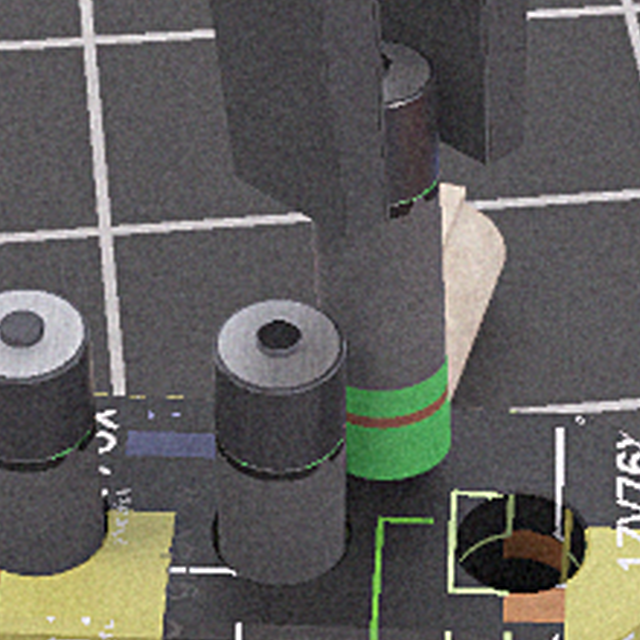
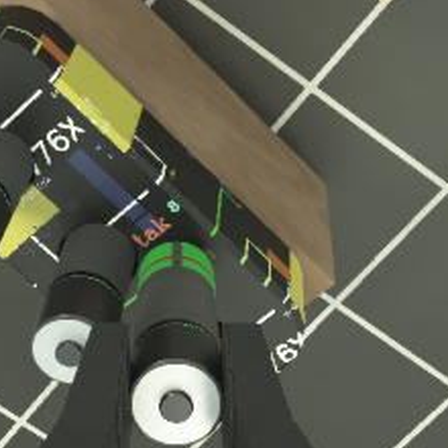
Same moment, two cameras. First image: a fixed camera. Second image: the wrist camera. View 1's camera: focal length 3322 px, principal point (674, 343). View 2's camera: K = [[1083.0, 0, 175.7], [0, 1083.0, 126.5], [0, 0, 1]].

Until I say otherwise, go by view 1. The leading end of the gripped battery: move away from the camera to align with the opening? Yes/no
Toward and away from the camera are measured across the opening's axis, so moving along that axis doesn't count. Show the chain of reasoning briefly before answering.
View 1: tip at (388, 444), opening at (521, 540)
View 2: tip at (176, 276), opening at (195, 346)
Let g be the gap along the axis, d the offset away from view 1's camera, and s the offset to the right in view 1
s ≈ -15.7 mm
In view 1 it looks 10.2 mm out along the axis: 0.65 g + 0.76 d + 0.02 s = 10.2
In view 2 it looks -12.6 mm out along the axis: 0.58 g - 0.62 d + 0.53 s = -12.6
Solving: g = 3.9 mm, d = 10.5 mm
Final answer: No
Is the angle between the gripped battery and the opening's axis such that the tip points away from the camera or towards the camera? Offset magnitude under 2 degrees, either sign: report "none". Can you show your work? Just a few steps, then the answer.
If it were straight, the gripped battery would be seen about 42° from end-on
It's seen about 53° from end-on
Its back end leans 53 - 42 = 11° away from the camera, so its tip points towards the camera
Final answer: Towards
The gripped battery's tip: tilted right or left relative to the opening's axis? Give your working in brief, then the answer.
Tip at (388, 444)
20 mm back along its center line: (381, 302)
If it were straight, that would be at (390, 323)
The difference has a component of 11.0 px left
At about 9.0 px/mm, that's 11.0 / 9.0 = 1.2 mm
Its back end leans asin(1.2 / 20) = 3° that way, so its tip points right
Final answer: Right
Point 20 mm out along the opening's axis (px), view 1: (529, 422)
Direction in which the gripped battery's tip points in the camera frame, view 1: [-0.01, 0.81, 0.58]
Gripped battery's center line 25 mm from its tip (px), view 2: (176, 331)
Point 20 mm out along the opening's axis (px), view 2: (187, 410)
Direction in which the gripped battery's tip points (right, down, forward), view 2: [0.00, -0.24, 0.97]
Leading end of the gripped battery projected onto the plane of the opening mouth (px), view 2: (177, 265)
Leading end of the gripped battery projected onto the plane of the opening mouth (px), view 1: (388, 466)
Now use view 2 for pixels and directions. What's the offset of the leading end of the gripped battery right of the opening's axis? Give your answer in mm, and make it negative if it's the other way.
-5.5
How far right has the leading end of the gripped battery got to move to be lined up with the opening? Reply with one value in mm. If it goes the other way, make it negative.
5.5
